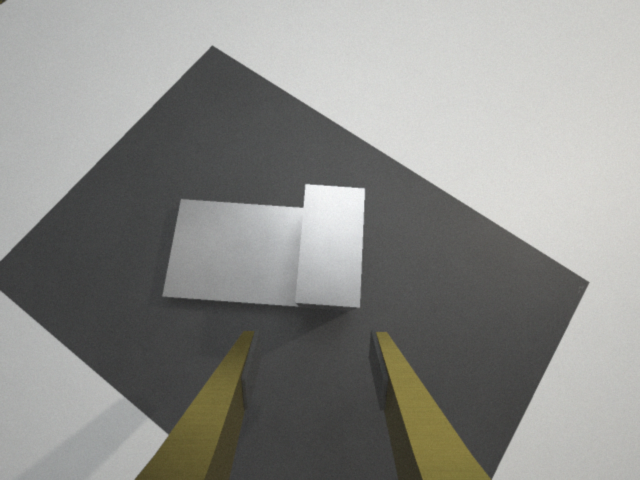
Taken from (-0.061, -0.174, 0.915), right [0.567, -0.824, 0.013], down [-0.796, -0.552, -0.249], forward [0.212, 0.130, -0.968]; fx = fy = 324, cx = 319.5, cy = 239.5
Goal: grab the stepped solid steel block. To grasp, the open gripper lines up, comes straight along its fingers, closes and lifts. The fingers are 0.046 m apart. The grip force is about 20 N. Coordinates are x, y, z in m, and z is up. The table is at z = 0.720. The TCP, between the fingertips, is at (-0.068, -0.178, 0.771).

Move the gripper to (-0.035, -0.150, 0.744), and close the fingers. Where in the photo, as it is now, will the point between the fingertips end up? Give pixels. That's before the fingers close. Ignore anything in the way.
(306, 255)

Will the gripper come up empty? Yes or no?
Yes
